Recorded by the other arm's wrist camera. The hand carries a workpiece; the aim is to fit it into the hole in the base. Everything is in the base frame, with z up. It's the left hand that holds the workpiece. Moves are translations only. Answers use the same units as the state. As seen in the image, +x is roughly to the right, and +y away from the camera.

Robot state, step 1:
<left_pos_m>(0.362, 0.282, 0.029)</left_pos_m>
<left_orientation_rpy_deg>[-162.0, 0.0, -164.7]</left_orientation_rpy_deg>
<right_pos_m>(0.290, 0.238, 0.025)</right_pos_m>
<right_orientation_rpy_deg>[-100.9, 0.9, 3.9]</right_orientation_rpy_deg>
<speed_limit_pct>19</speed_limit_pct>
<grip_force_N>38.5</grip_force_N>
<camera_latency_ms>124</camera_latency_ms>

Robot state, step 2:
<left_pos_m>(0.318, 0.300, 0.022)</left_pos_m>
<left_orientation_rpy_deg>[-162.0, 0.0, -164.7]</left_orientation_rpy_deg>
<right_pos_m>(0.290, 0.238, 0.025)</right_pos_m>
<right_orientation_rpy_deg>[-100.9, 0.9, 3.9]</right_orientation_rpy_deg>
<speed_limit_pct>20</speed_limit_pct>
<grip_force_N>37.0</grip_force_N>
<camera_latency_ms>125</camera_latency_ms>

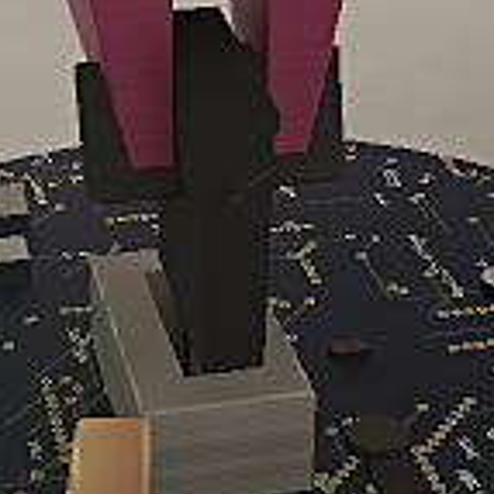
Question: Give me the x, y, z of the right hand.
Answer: (0.290, 0.238, 0.025)

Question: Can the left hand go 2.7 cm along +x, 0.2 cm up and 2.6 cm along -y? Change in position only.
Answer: (0.027, -0.026, 0.002)
